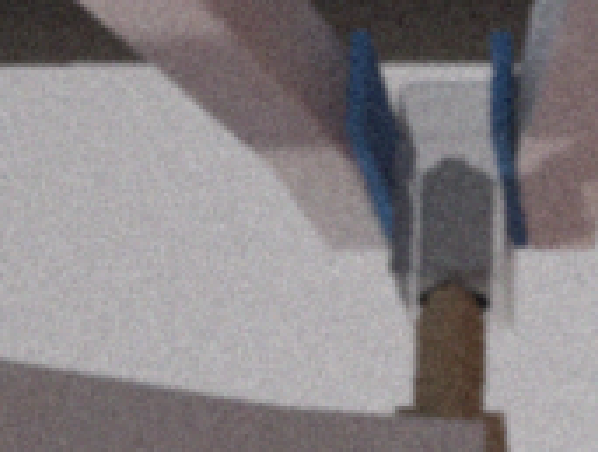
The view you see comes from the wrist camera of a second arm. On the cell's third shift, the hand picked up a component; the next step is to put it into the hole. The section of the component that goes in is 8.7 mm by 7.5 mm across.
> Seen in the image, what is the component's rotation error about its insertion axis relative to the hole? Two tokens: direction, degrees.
clockwise 10
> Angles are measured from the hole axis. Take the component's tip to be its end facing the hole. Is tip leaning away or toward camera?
away
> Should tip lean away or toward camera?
toward
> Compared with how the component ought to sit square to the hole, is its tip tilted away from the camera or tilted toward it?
Away from the camera
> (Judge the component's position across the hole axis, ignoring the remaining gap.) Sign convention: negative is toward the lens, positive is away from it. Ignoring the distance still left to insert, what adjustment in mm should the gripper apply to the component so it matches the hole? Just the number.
4
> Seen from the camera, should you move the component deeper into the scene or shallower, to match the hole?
Deeper
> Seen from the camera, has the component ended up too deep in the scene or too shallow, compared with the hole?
Too shallow
